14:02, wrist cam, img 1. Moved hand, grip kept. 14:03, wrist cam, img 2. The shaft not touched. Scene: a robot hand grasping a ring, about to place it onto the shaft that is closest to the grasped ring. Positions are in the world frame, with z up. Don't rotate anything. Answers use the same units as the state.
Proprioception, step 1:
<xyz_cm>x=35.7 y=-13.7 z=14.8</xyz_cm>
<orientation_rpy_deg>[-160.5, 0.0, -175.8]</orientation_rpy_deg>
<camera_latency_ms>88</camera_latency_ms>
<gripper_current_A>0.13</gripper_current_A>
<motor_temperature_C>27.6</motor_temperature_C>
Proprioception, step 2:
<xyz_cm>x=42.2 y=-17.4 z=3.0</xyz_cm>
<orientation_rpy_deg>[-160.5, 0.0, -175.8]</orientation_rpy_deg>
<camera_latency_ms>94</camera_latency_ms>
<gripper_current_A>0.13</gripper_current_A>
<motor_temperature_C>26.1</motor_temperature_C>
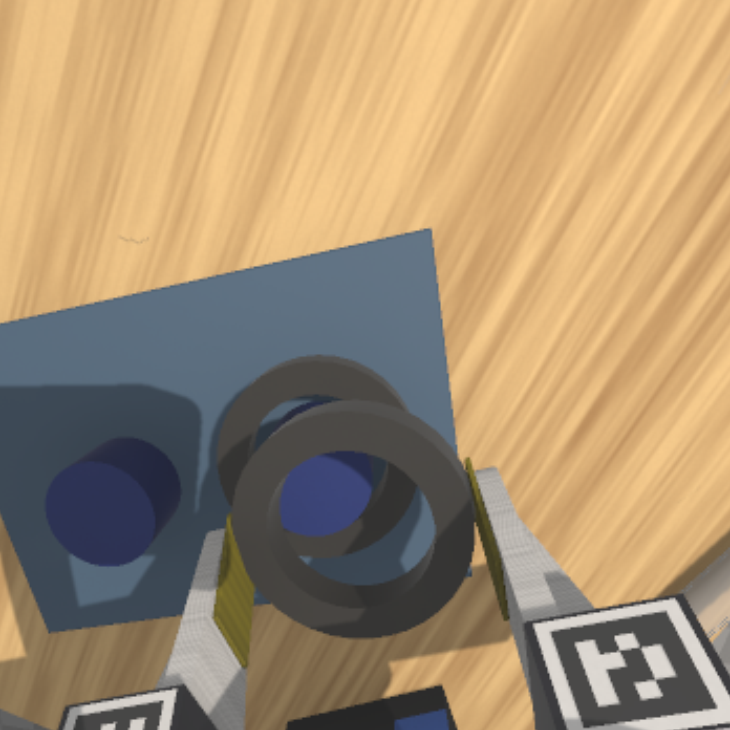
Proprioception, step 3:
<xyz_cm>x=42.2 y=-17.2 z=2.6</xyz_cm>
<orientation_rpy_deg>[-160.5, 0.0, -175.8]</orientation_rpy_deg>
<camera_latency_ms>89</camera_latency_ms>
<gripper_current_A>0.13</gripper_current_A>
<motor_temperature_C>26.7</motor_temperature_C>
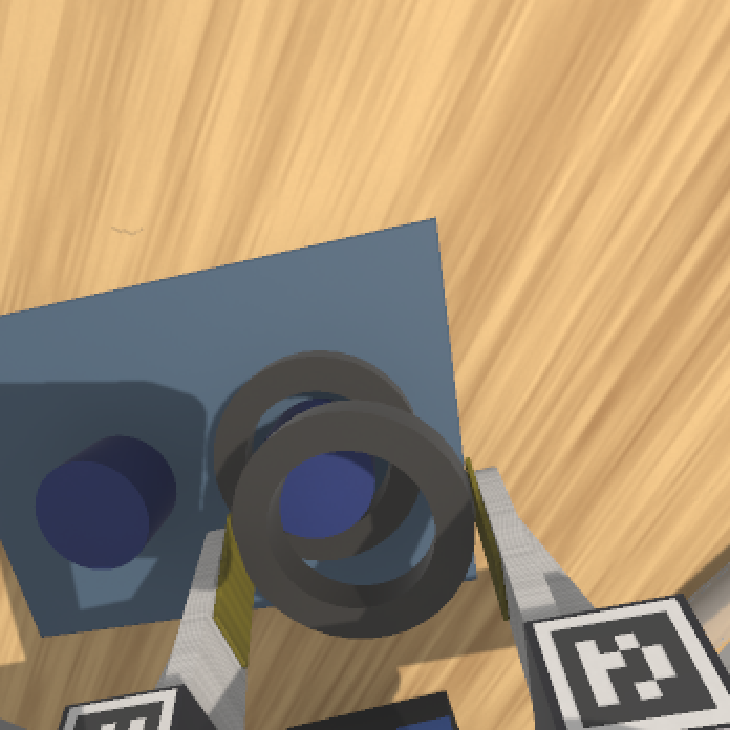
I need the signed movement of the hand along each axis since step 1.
x=6.5 y=-3.5 z=-12.2
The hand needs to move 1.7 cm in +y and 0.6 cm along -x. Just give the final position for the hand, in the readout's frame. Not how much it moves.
x=41.6 y=-15.5 z=2.6
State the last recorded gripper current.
0.13 A
